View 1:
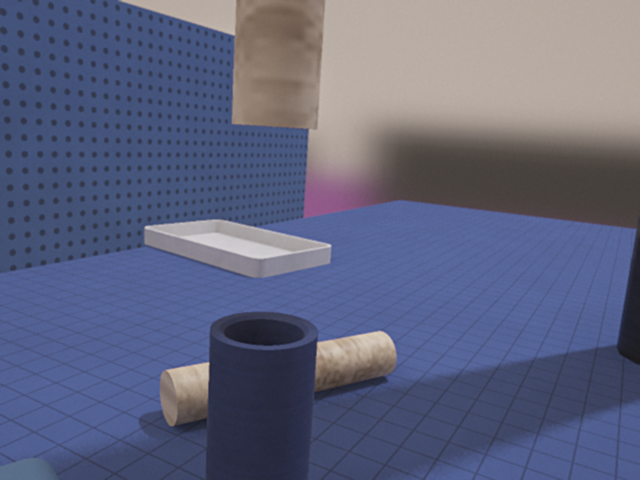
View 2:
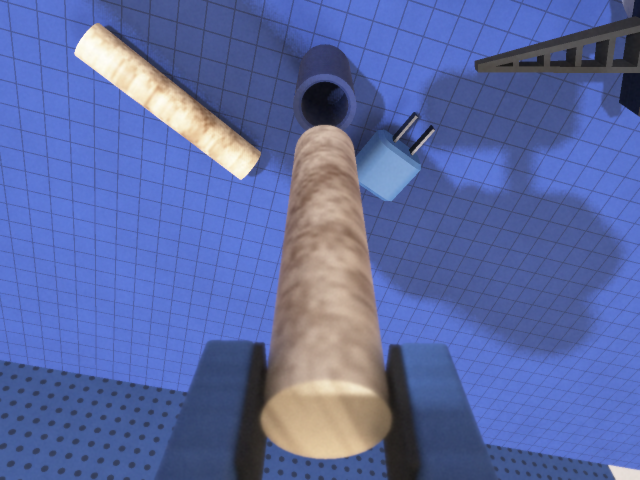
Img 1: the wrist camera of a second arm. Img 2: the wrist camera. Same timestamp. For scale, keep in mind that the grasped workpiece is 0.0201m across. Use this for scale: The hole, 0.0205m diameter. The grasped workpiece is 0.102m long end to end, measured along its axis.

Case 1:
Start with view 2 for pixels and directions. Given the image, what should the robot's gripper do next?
It's lined up and straight, so guide it straight in.
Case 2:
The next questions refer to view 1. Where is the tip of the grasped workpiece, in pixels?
[275, 126]
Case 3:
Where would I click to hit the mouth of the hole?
[264, 328]
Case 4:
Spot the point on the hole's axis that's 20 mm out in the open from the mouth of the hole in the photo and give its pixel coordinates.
[268, 251]
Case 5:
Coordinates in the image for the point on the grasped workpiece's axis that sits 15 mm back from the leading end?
[278, 60]
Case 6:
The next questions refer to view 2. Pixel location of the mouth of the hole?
[324, 106]
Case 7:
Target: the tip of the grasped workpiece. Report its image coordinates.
[324, 153]
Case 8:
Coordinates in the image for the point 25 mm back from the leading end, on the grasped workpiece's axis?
[324, 188]
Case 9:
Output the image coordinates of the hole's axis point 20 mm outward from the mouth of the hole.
[324, 122]
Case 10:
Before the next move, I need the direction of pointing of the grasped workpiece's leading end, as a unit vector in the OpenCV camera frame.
[0.00, -0.57, 0.82]
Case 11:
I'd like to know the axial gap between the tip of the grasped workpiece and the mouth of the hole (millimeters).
50.3
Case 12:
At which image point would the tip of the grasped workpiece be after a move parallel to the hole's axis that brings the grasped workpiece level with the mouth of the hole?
[324, 106]
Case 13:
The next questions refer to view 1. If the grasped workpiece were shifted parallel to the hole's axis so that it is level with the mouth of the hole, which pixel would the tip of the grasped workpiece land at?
[265, 328]
